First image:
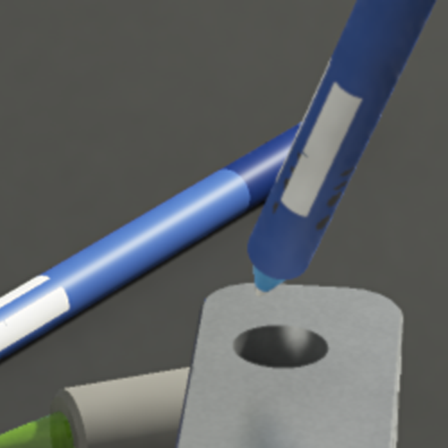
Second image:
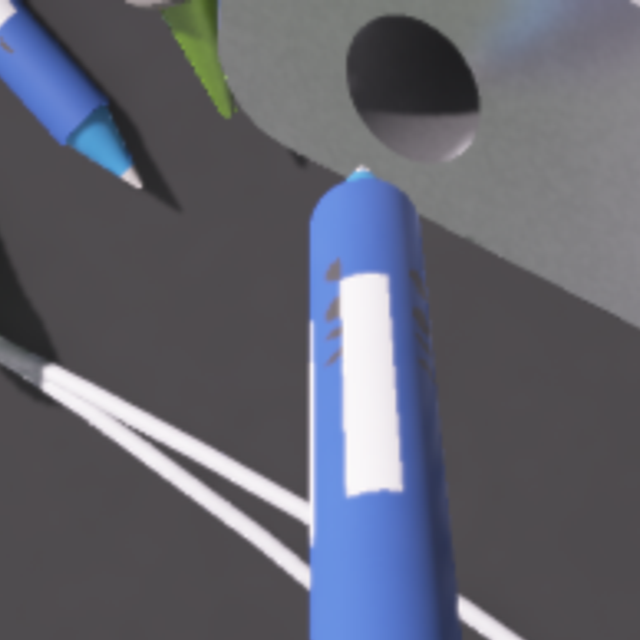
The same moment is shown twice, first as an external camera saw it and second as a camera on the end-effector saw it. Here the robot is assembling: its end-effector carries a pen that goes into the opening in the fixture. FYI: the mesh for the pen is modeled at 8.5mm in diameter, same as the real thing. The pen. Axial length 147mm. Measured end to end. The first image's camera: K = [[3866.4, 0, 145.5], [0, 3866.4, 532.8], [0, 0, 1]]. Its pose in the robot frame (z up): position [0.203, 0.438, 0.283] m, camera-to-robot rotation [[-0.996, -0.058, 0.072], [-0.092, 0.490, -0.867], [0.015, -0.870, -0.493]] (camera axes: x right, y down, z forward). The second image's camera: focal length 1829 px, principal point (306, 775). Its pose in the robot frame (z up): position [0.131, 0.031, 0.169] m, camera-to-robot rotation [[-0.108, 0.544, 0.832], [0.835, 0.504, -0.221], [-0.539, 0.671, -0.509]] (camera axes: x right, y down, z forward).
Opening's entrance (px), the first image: (280, 346)
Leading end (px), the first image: (259, 294)
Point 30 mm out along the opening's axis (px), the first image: (288, 140)
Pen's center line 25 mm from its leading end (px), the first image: (306, 193)
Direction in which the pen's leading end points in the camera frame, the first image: [-0.21, 0.46, 0.86]
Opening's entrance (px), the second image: (412, 90)
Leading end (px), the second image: (361, 171)
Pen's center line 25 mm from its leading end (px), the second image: (369, 321)
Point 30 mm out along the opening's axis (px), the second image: (204, 286)
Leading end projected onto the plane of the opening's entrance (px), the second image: (410, 124)
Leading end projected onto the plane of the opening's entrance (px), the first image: (257, 346)
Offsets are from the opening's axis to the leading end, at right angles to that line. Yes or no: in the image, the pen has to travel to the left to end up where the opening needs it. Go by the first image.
No
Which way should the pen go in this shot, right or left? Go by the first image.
It should go right.
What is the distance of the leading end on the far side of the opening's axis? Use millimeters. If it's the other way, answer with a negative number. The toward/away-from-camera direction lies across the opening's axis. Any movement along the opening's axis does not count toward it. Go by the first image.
-0.3
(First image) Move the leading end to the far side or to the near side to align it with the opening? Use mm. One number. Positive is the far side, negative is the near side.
0.3
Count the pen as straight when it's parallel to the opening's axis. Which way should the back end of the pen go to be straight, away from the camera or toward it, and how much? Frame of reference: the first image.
Away from the camera, 31.8 degrees.
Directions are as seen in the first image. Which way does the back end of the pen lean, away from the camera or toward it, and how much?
Toward the camera, 31.8 degrees.
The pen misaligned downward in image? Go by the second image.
Yes
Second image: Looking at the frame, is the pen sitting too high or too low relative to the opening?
Too low
